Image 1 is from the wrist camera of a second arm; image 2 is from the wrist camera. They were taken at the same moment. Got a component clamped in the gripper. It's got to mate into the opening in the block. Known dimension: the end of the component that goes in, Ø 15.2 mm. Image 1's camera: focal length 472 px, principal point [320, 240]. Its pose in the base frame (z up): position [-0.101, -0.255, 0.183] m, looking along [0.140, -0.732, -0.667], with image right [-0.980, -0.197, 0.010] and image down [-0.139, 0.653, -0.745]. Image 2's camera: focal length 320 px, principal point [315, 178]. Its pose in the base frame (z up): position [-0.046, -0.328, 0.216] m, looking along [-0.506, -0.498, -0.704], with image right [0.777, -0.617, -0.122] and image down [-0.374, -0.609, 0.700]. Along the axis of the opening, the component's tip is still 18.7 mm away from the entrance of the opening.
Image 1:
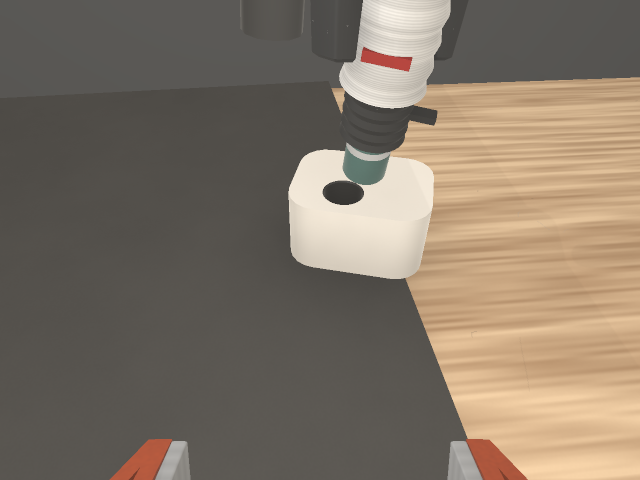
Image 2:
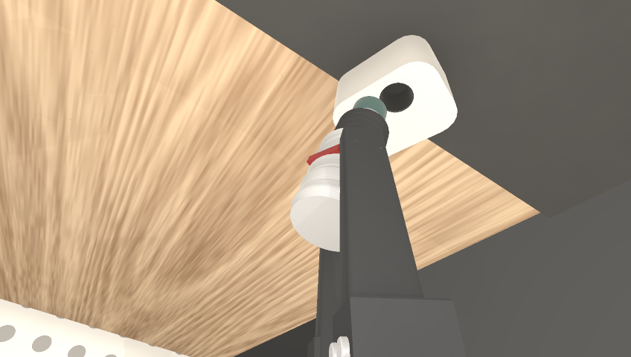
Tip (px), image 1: [363, 170]
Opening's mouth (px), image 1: [343, 192]
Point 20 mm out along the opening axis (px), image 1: [345, 148]
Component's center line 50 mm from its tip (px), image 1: [392, 35]
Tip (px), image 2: [370, 110]
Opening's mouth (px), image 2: [396, 98]
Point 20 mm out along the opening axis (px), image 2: [398, 121]
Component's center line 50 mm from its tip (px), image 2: [344, 182]
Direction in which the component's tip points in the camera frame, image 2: [0.30, -0.64, 0.71]
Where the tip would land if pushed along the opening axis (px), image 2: [370, 90]
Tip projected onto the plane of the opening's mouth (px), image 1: [360, 211]
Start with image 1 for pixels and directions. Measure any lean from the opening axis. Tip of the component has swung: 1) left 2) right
1
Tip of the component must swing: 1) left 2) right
2
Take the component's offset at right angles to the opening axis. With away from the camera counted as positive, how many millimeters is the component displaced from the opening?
-11.9 mm
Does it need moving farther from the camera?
Yes.
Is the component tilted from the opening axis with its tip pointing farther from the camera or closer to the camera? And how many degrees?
Farther, 9°
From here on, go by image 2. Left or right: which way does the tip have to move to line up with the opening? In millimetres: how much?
Right, 12.5 mm
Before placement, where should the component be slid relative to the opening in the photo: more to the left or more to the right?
It should be slid more to the right.
